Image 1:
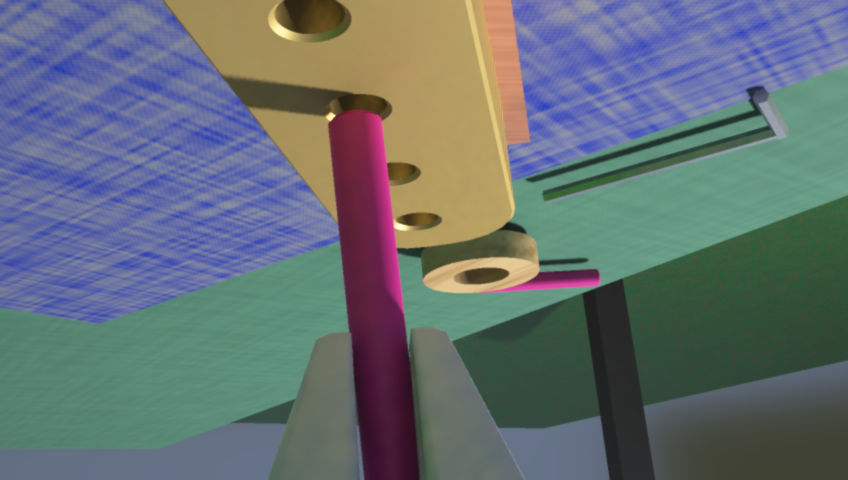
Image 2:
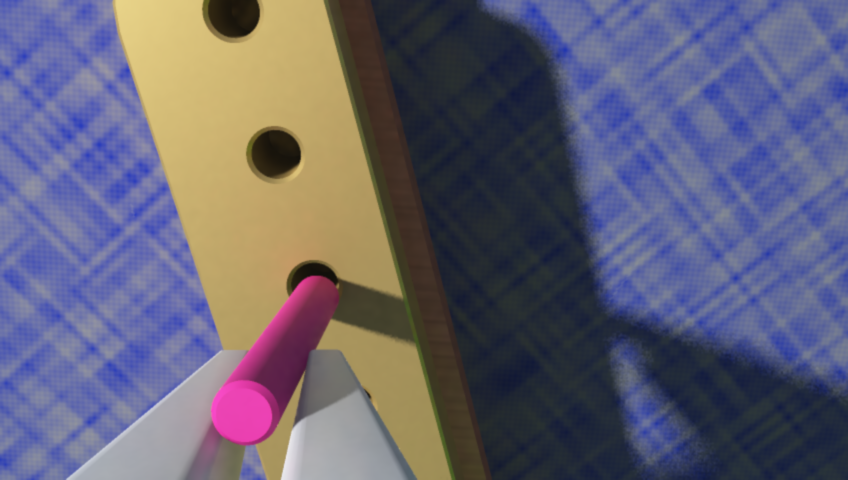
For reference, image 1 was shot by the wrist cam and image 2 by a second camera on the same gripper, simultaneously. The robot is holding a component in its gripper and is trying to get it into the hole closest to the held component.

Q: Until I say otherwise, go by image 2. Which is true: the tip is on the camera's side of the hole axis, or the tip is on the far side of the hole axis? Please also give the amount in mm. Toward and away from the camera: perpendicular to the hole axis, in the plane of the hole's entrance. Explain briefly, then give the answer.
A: Image 2: tip at (317, 296), hole at (314, 286)
Image 1: tip at (354, 118), hole at (358, 110)
Let g be the gap along the axis, d the offset away from image 2's camera, and s the offset to the right in image 2
s ≈ 0.7 mm
In image 2 it looks 1.1 mm out along the axis: 0.34 g + 0.94 d - 0.01 s = 1.1
In image 1 it looks 0.8 mm out along the axis: 0.88 g - 0.44 d - 0.15 s = 0.8
Solving: g = 1.4 mm, d = 0.7 mm
Answer: 0.7 mm to the far side
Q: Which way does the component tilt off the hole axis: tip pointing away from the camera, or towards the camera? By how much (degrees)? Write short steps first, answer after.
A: Tip at (317, 296)
30 mm back along its center line: (272, 369)
If it were straight, that would be at (288, 401)
The difference has a component of 25.8 px towards the camera
At about 9.47 px/mm, that's 25.8 / 9.47 = 2.7 mm
Its tail end leans asin(2.7 / 30) = 5° that way, so its tip points away from the camera
Answer: 5° away
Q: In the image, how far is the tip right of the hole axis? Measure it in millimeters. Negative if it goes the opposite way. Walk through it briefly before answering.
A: Tip at (317, 296), hole at (314, 286)
Gap along the axis ≈ 1.3 mm
Pushed straight in, it lands at (318, 292)
Its miss has a component of 5.6 px right
Scale that way ≈ 7.7 px/mm
Offset = 5.6 / 7.7 = 0.7 mm
Answer: +0.7
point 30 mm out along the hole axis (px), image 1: (375, 388)
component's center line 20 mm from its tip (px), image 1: (374, 303)
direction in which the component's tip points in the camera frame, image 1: [-0.12, -0.97, 0.22]
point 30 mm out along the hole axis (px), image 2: (284, 386)
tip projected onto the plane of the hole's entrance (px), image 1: (353, 107)
